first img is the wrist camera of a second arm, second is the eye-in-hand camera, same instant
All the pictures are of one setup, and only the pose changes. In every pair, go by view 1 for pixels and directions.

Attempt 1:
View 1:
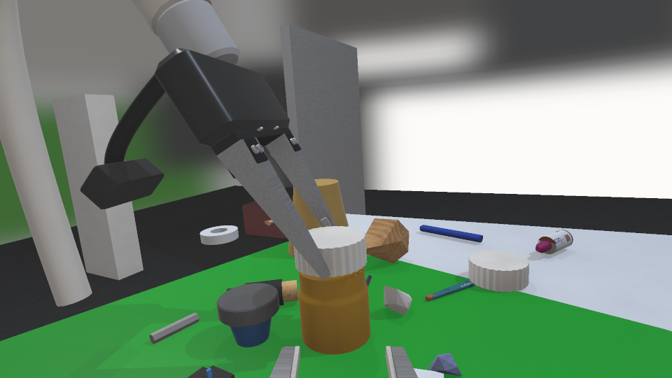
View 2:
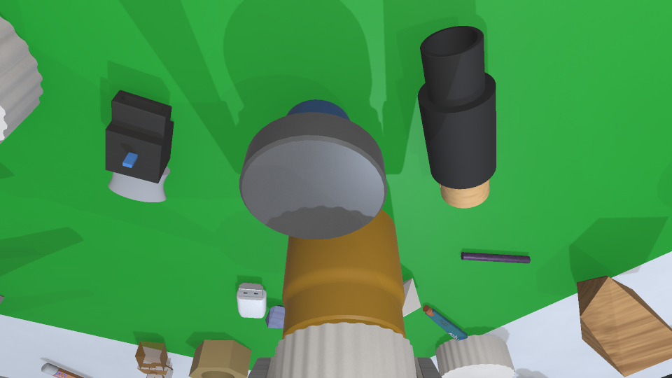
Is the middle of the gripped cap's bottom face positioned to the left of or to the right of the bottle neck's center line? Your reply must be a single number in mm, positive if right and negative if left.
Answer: 0.0
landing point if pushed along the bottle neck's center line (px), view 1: (331, 265)

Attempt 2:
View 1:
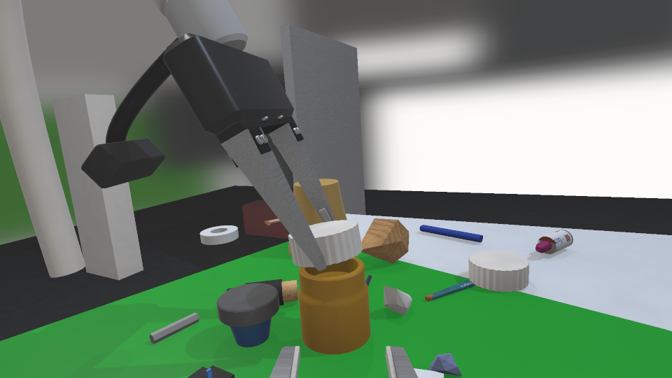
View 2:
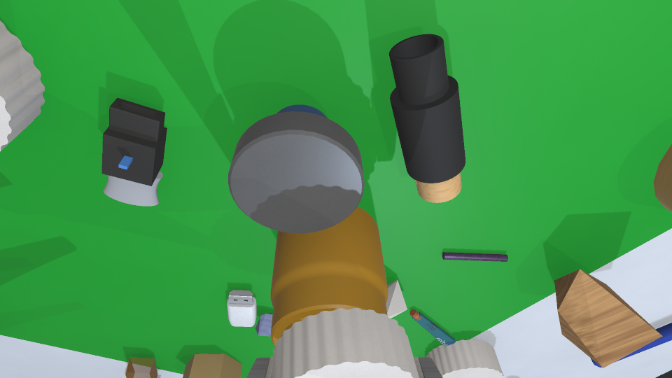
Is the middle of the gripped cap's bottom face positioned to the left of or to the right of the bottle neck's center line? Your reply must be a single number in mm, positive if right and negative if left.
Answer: -2.2
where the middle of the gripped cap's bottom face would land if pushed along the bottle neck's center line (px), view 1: (328, 263)

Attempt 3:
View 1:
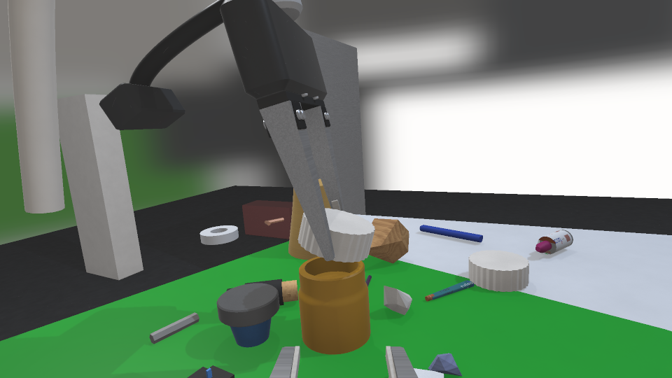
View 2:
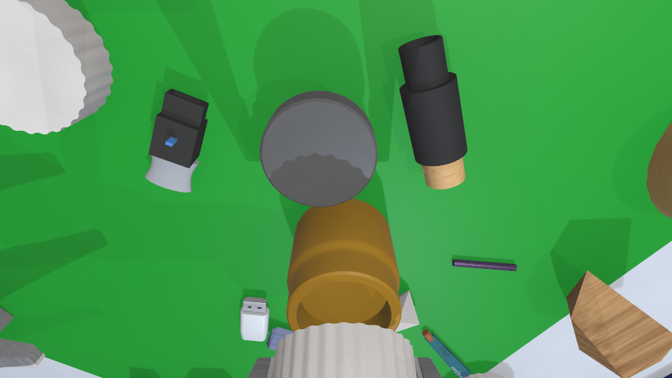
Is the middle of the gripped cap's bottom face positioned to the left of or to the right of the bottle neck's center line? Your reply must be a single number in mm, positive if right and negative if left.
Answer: 2.6
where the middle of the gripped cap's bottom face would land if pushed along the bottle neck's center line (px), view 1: (334, 265)

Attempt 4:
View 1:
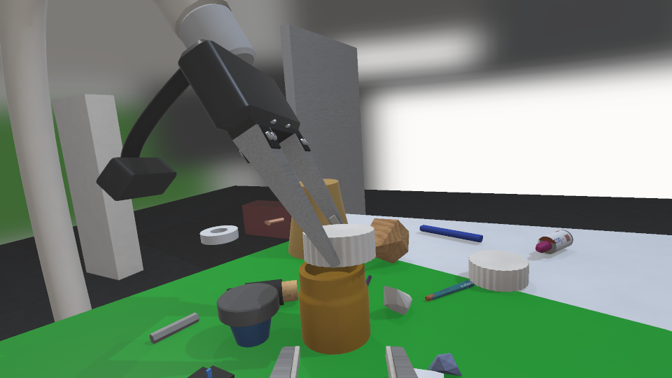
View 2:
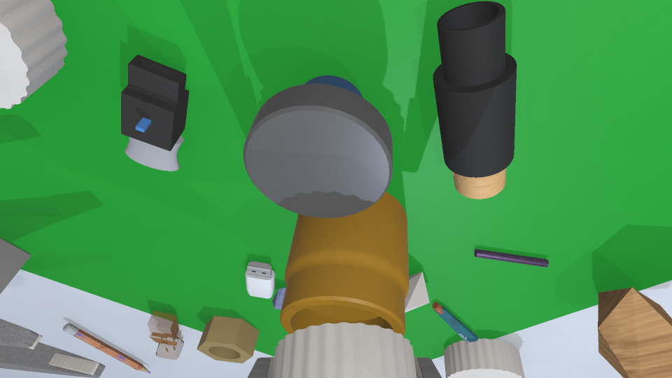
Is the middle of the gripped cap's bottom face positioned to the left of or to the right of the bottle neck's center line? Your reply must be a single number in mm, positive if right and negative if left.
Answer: 7.0
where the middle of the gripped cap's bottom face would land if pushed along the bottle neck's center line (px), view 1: (340, 264)

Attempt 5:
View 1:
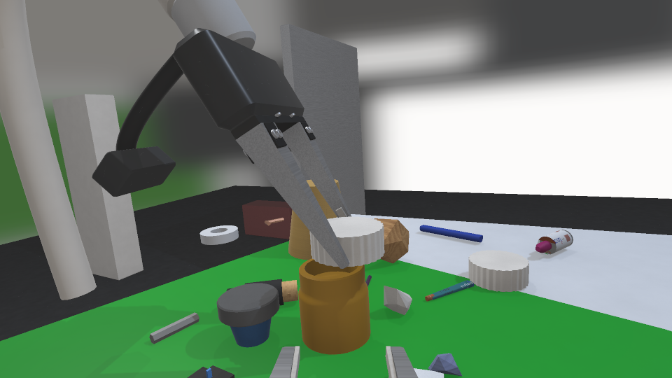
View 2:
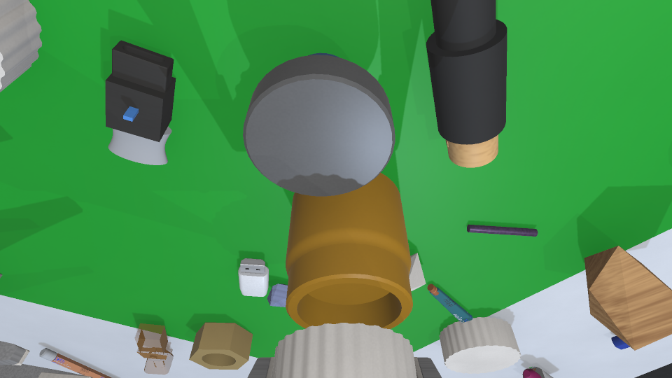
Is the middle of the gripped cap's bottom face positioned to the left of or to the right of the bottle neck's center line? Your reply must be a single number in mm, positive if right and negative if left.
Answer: 13.1
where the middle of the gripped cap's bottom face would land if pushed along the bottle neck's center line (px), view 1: (348, 266)
